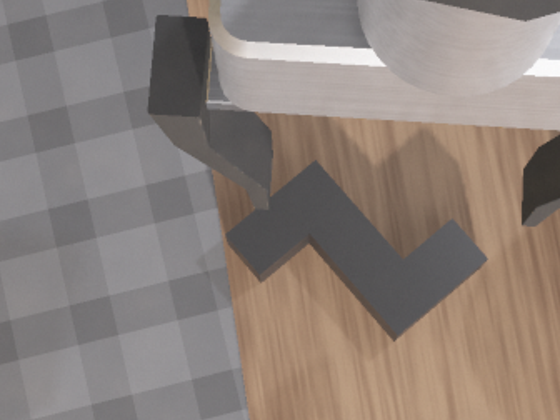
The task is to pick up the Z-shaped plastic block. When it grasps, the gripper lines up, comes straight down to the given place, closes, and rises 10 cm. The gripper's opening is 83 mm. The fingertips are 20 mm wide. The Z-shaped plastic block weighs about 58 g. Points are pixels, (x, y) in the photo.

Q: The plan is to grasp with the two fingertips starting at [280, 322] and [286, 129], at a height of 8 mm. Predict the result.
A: It's held firmly, and lifts cleanly.
